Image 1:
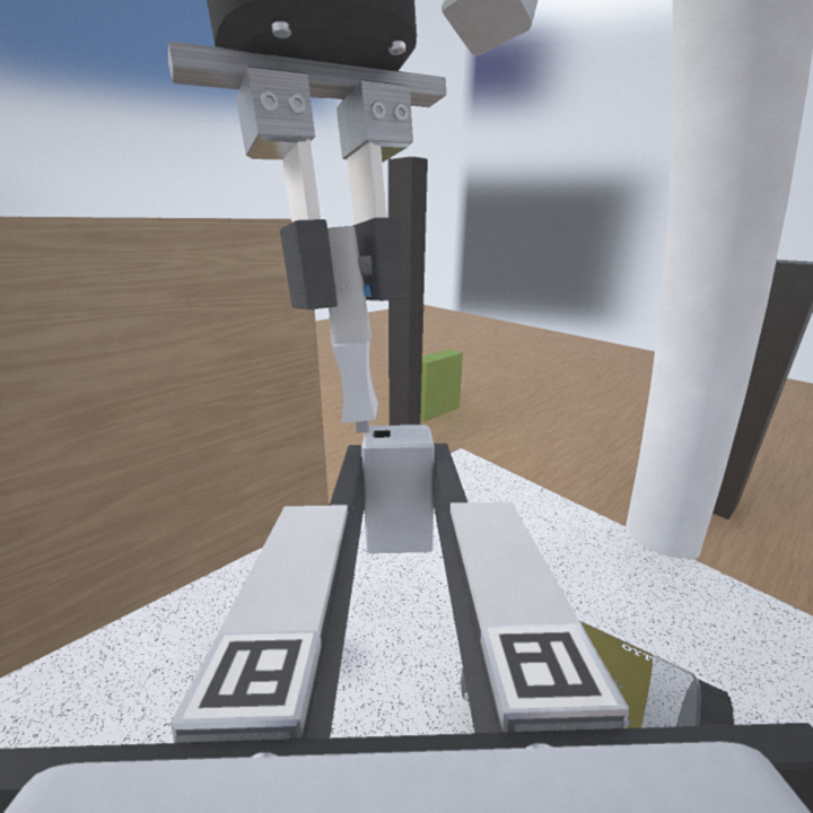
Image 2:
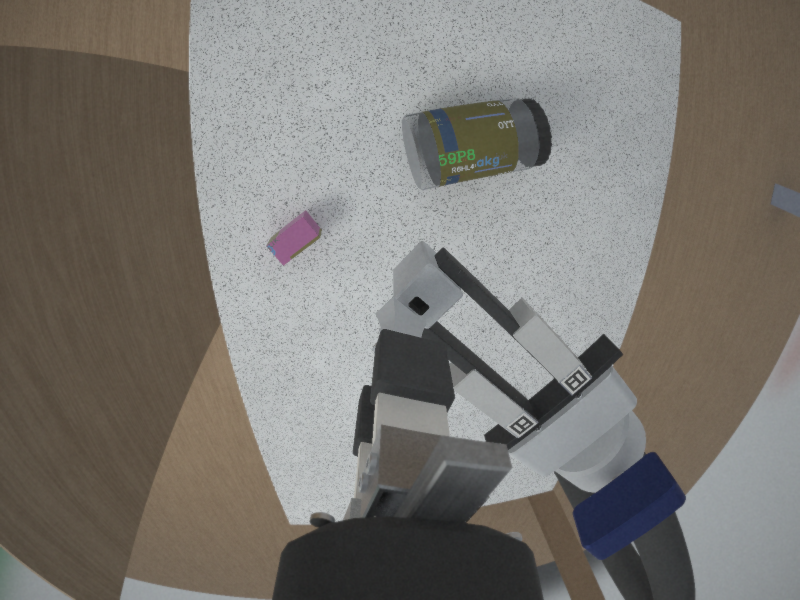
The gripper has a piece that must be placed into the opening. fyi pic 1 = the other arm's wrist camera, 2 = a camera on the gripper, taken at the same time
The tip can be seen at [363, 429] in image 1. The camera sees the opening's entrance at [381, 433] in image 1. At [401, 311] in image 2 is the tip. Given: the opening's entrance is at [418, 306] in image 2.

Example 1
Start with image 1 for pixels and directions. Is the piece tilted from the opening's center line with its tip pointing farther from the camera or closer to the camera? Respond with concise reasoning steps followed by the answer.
If it were straight, the piece would be seen about 72° from end-on
It's seen about 70° from end-on
Its tail end leans 72 - 70 = 2° closer to the camera, so its tip points farther from the camera
=> Farther

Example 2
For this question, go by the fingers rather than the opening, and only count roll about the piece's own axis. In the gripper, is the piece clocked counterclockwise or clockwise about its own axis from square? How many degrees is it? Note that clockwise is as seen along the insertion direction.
Clockwise, 27 degrees

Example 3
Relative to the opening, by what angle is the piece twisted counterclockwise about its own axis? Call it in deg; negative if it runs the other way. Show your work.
Across its tip, its midline runs from [356, 429] to [369, 428]
Matched to the opening, that would run from [356, 430] to [369, 428]
So it's rolled about 0°
=> 0

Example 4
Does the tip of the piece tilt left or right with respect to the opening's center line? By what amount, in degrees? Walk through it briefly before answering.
Tip at [363, 429]
50 mm back along its center line: [347, 302]
If it were straight, that would be at [358, 301]
The difference has a component of 10.5 px left
At about 2.72 px/mm, that's 10.5 / 2.72 = 3.9 mm
Its tail end leans asin(3.9 / 50) = 4° that way, so its tip points right
=> Right, 4 degrees

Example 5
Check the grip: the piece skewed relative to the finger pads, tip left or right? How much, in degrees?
0 degrees

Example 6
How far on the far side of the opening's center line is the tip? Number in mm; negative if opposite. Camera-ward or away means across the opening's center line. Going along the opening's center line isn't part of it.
5.2
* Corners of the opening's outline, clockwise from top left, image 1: [374, 430], [390, 430], [389, 437], [373, 437]
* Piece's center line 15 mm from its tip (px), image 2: [401, 327]
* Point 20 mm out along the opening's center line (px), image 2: [421, 324]
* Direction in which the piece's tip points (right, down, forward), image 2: [0.00, -0.47, 0.88]
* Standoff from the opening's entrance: 0.4 mm
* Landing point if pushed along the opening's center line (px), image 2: [401, 310]
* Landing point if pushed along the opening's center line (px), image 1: [363, 430]
